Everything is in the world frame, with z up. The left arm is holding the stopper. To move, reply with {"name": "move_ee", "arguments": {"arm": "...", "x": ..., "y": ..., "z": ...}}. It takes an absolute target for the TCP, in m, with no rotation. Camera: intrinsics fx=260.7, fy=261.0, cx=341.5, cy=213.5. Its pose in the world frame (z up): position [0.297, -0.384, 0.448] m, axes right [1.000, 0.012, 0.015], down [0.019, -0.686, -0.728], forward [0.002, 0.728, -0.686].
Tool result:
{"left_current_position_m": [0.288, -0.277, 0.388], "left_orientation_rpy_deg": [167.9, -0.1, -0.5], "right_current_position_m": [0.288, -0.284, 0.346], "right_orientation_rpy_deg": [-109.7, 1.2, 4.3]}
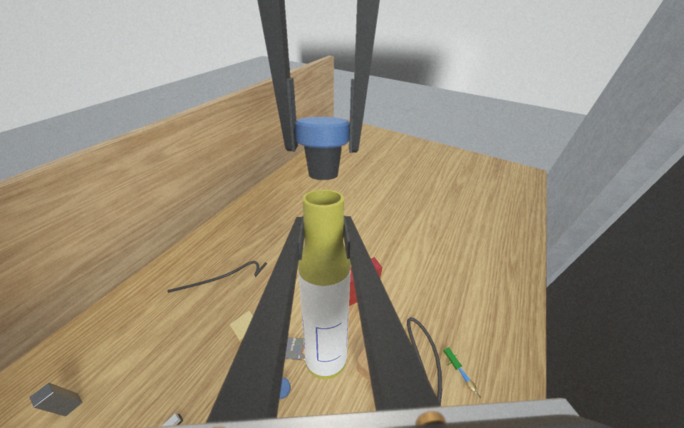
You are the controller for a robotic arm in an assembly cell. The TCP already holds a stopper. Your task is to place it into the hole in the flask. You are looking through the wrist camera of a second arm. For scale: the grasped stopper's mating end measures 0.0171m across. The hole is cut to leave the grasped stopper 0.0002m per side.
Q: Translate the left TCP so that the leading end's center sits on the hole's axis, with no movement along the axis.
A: {"name": "move_ee", "arguments": {"arm": "left", "x": 0.288, "y": -0.280, "z": 0.389}}
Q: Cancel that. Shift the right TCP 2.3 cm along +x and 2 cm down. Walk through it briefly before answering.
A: Now at [0.288, -0.284, 0.346]
Move by [0.023, 0.000, -0.020]
x: 0.288 + 0.023 = 0.311
y: -0.284 + 0.000 = -0.284
z: 0.346 - 0.020 = 0.326
Final answer: {"name": "move_ee", "arguments": {"arm": "right", "x": 0.311, "y": -0.284, "z": 0.326}}
